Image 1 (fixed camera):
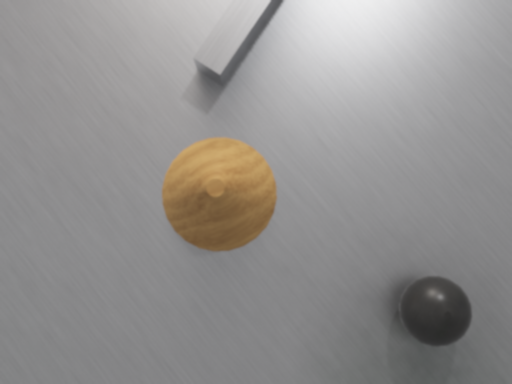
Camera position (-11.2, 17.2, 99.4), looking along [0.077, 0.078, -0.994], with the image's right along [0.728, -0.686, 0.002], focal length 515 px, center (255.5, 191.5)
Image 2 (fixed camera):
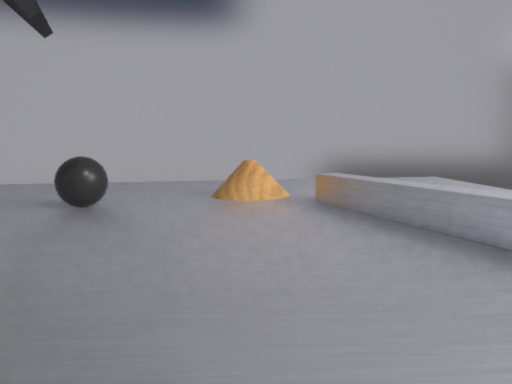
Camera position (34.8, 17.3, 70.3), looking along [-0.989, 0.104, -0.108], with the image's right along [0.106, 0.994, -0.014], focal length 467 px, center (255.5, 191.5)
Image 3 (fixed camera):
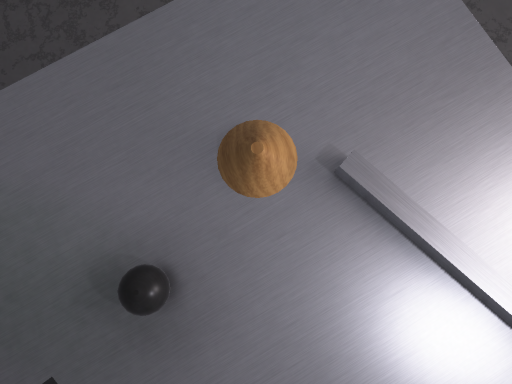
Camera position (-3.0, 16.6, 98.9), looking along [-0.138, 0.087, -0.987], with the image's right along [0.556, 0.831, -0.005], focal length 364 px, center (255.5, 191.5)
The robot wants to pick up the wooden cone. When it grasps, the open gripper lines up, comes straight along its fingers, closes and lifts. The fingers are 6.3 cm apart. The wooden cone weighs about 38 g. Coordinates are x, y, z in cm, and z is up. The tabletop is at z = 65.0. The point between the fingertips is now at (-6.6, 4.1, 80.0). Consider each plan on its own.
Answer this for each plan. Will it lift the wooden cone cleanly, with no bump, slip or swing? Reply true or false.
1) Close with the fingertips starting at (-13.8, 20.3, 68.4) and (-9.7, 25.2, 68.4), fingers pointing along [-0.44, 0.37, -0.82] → false
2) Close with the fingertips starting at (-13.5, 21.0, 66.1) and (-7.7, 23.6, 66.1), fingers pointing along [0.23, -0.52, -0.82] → false
